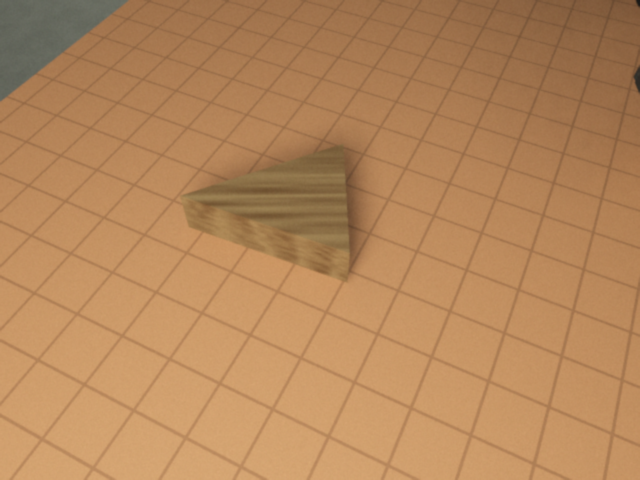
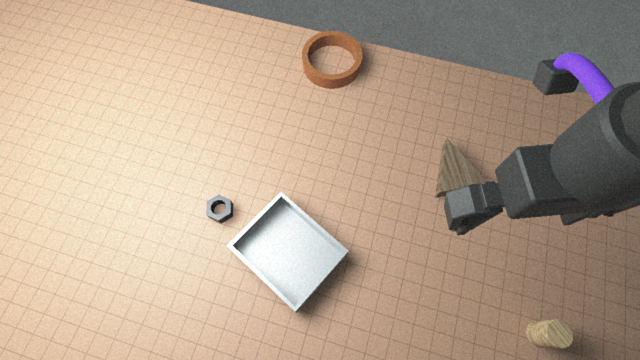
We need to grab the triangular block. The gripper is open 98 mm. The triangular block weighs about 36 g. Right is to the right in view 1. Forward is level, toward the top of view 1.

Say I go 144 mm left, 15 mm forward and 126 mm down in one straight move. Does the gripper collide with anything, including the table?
No.
